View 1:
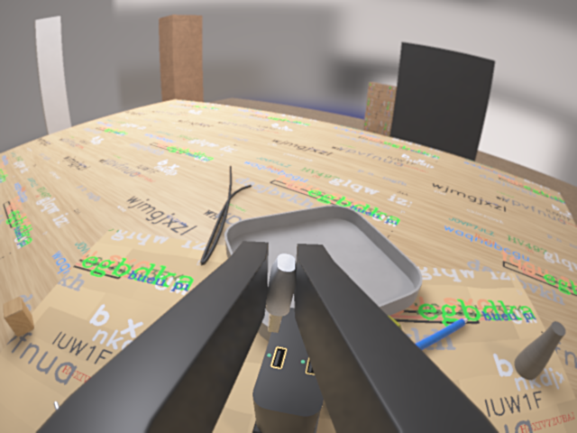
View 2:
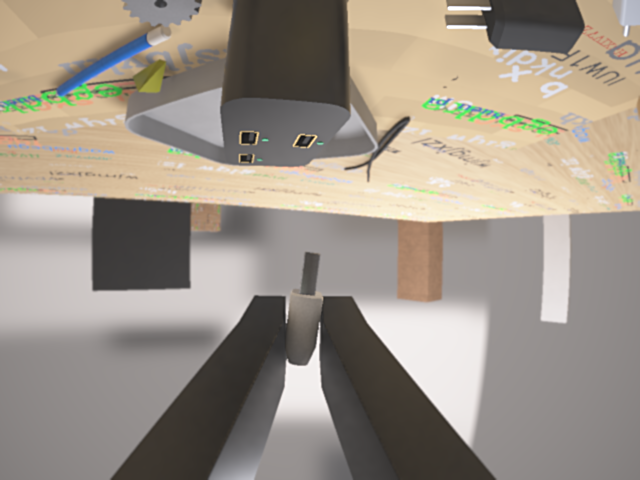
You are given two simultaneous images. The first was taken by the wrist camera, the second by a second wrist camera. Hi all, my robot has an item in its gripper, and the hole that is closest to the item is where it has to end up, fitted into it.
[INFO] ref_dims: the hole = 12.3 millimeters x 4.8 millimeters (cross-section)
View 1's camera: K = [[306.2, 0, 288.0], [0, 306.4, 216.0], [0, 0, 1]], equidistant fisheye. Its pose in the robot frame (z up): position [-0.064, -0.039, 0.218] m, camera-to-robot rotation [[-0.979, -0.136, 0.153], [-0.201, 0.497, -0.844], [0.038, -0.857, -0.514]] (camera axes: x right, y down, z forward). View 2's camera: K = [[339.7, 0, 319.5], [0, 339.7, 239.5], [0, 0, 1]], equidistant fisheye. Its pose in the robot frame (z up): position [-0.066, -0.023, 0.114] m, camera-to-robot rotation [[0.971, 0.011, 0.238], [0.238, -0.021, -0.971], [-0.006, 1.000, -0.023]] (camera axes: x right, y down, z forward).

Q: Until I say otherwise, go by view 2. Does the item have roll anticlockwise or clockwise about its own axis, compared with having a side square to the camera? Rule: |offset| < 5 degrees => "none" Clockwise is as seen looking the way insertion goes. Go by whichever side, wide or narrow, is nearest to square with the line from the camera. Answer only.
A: none
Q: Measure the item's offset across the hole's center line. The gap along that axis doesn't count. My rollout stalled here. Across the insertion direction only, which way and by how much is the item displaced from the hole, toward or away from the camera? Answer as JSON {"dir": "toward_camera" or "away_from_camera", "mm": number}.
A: {"dir": "toward_camera", "mm": 4.2}
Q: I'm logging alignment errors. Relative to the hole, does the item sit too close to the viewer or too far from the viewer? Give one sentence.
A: It sits too close to the viewer.
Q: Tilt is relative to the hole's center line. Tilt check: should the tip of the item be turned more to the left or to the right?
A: left
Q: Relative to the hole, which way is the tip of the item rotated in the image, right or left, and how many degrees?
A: Right, 7 degrees
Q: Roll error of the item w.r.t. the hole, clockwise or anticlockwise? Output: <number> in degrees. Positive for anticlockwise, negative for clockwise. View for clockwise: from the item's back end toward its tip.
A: 11
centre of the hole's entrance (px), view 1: [278, 357]
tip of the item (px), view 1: [273, 321]
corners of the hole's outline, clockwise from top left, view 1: [277, 347], [286, 349], [280, 368], [271, 366]
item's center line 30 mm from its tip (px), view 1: [284, 269]
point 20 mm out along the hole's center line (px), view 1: [279, 335]
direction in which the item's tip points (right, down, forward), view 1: [-0.16, 0.84, 0.51]
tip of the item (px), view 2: [312, 252]
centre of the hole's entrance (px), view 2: [304, 141]
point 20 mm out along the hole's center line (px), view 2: [303, 202]
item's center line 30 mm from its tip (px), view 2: [299, 349]
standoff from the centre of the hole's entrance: 35.4 mm
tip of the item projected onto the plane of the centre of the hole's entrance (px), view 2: [313, 137]
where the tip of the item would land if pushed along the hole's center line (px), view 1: [273, 364]
